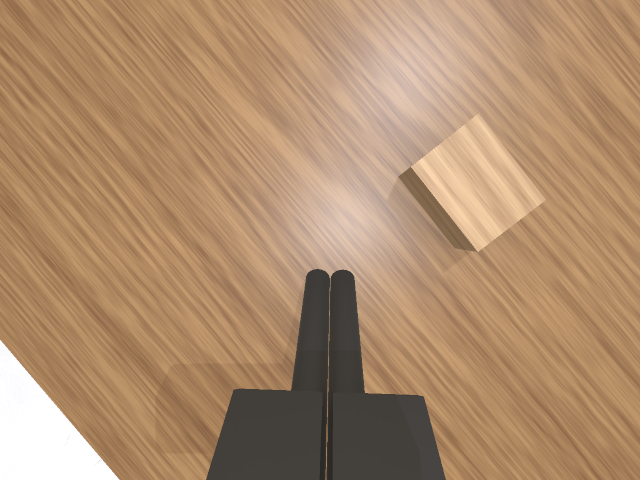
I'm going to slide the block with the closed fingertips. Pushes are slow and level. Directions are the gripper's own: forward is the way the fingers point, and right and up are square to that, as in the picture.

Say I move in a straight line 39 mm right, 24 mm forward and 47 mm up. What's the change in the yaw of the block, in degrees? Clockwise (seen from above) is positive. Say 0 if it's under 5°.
49
